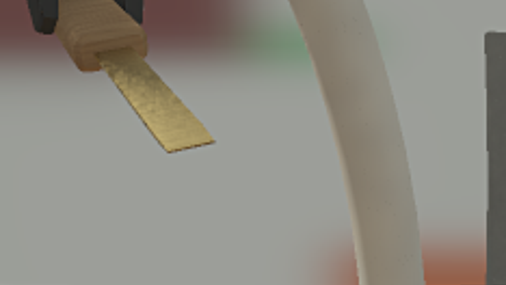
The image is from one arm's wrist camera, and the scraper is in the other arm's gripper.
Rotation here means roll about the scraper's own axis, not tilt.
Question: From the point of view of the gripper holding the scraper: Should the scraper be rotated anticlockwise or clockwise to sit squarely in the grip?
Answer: anticlockwise
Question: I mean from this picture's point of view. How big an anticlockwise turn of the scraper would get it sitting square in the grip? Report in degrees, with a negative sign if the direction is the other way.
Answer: -17
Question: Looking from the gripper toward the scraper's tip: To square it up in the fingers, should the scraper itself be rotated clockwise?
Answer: no
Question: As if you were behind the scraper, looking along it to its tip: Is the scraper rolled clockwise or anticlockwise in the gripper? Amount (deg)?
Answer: 17° clockwise
